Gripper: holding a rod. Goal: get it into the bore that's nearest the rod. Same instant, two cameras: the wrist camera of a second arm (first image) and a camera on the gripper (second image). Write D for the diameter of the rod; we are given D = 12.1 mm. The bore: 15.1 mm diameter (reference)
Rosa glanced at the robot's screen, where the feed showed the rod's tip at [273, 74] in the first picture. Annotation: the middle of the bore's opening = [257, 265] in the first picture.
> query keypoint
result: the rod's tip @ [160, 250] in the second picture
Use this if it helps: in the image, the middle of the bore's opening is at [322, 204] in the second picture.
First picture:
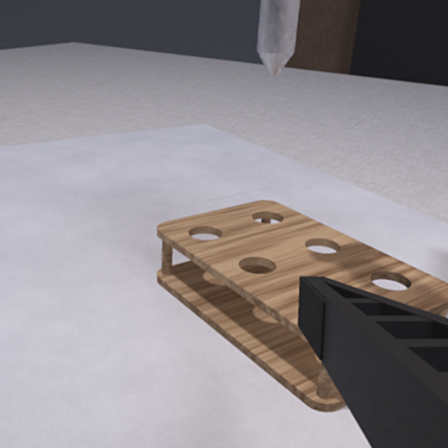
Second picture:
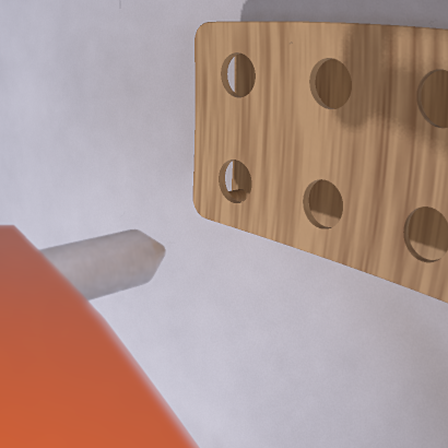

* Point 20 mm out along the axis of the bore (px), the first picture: [261, 218]
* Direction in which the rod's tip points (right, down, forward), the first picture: [-0.03, 0.87, 0.49]
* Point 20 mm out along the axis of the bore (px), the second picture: [288, 213]
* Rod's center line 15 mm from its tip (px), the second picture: [110, 263]
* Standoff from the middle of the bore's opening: 7.2 cm
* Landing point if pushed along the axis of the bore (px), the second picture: [322, 207]
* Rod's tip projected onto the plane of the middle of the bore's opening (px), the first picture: [255, 265]
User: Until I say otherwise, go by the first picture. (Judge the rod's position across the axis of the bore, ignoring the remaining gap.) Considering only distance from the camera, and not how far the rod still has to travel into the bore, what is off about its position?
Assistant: It is too close to the camera
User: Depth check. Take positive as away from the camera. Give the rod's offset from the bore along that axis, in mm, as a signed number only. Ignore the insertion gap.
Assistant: -1
